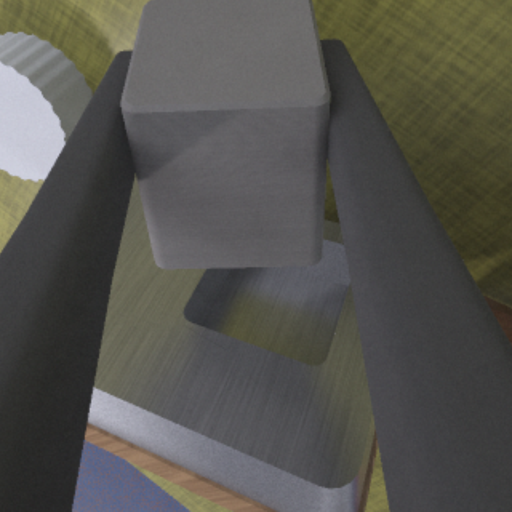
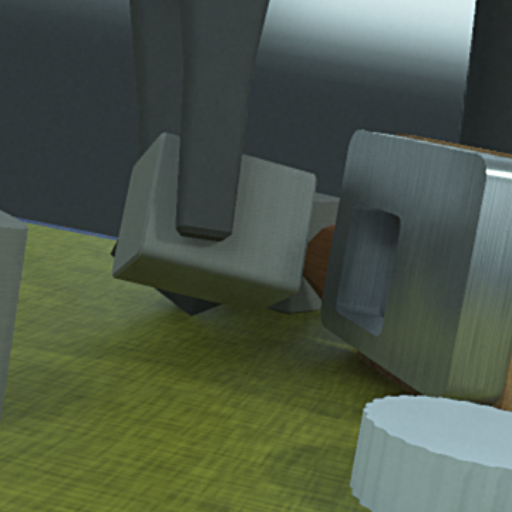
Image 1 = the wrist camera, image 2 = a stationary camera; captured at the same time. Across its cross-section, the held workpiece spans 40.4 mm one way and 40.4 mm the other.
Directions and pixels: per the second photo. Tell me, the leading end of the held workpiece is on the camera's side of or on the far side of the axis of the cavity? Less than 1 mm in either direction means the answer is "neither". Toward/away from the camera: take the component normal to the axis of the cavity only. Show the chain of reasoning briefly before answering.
The second photo: leading end at (287, 245), cavity at (366, 266)
The first photo: leading end at (237, 201), cavity at (273, 281)
Let g be the gap along the axis, d the offset away from the second photo's camera, and s the offset downward in the second photo
s ≈ -3.8 mm
In the second photo it looks 26.8 mm out along the axis: 0.91 g + 0.42 d = 26.8
In the first photo it looks -8.5 mm across the axis (right is positive): 0.97 d + 0.24 s = -8.5
Solving: g = 33.1 mm, d = -7.8 mm
=> Camera's side
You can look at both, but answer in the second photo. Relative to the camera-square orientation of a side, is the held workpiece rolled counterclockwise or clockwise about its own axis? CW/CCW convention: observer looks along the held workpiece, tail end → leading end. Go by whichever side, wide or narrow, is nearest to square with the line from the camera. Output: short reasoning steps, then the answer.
Across its leading end, its midline runs from (278, 301) to (295, 191)
Square to the camera, that would run from (272, 301) to (301, 189)
So it's rolled about 17° counterclockwise
=> Counterclockwise
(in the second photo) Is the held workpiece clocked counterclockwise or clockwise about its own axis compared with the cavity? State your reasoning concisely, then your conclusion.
Across its leading end, its midline runs from (278, 301) to (295, 191)
Matched to the cavity, that would run from (271, 300) to (303, 189)
So it's rolled about 22° counterclockwise
=> Counterclockwise
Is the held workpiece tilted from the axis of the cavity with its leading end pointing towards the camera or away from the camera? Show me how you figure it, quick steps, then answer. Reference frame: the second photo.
If it were straight, the held workpiece would be seen about 70° from end-on
It's seen about 72° from end-on
Its tail end leans 72 - 70 = 2° away from the camera, so its leading end points towards the camera
=> Towards
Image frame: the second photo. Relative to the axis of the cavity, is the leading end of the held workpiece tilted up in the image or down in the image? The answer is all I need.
Down
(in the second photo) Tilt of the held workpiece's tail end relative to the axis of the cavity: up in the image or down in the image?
Up
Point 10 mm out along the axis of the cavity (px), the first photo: (272, 257)
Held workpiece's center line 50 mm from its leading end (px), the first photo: (226, 49)
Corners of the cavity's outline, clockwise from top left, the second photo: (354, 200), (402, 217), (380, 338), (334, 310)
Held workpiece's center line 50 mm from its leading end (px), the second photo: (141, 208)
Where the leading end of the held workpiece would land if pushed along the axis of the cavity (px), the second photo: (377, 256)
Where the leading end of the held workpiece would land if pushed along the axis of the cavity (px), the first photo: (244, 287)
